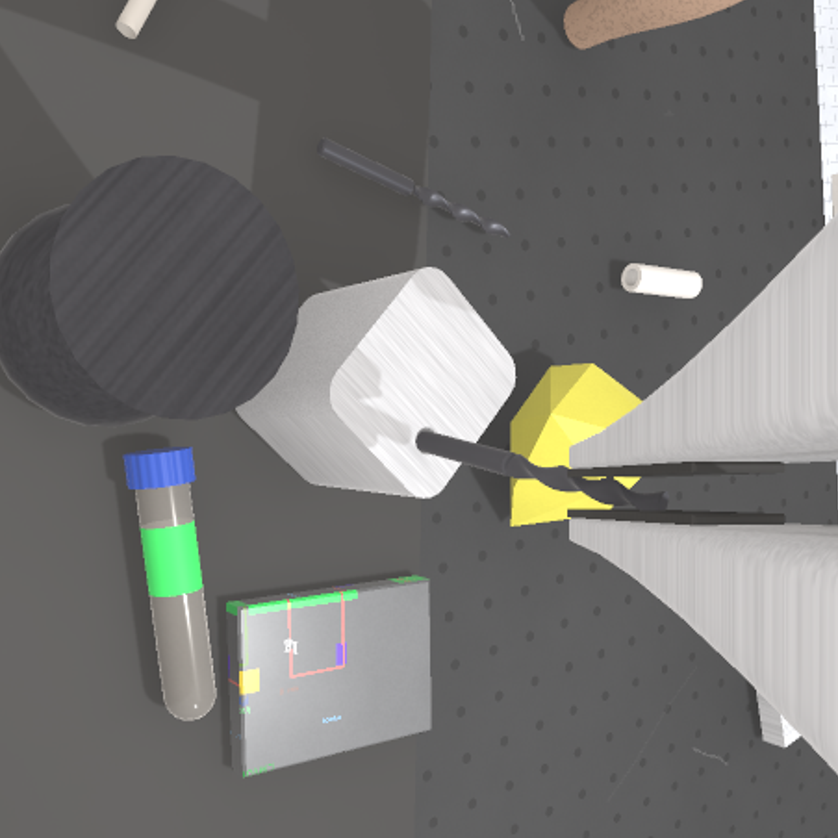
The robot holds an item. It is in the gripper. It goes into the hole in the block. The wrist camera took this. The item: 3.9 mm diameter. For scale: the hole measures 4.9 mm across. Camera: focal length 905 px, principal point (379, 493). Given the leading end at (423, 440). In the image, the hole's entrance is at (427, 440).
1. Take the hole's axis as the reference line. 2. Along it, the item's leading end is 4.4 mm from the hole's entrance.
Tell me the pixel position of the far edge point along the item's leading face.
(431, 441)
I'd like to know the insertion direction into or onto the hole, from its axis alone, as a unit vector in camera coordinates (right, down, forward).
[-0.54, -0.07, 0.84]
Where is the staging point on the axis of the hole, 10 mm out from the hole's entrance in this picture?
(459, 441)
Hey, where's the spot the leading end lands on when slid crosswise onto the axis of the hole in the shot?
(440, 441)
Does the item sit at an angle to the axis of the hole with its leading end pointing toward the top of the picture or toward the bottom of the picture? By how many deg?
8° up
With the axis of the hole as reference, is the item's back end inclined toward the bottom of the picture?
Yes
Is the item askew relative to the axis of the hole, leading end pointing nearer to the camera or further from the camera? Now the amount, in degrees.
0°
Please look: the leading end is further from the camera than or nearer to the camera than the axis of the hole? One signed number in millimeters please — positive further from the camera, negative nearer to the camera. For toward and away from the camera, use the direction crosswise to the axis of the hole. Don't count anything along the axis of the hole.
-4.0
